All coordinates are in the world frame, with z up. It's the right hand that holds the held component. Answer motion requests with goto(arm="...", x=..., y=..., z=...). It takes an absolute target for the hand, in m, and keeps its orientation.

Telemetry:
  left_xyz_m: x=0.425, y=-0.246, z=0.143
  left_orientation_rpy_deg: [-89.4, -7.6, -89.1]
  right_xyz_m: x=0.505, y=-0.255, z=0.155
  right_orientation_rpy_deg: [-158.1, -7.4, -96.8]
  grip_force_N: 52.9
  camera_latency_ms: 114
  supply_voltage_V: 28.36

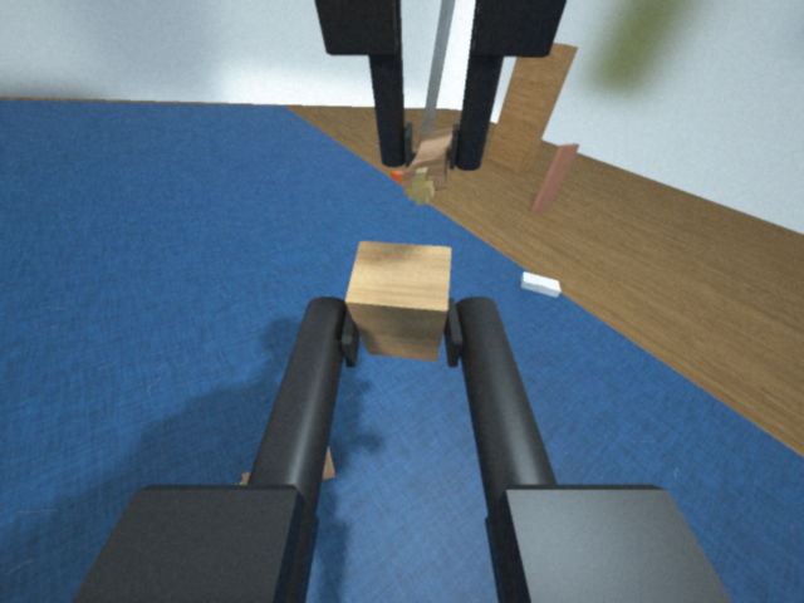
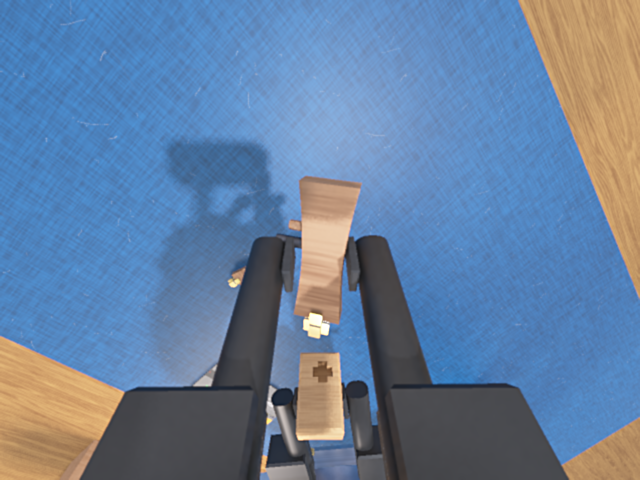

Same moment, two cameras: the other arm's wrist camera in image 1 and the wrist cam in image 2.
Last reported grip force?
52.9 N
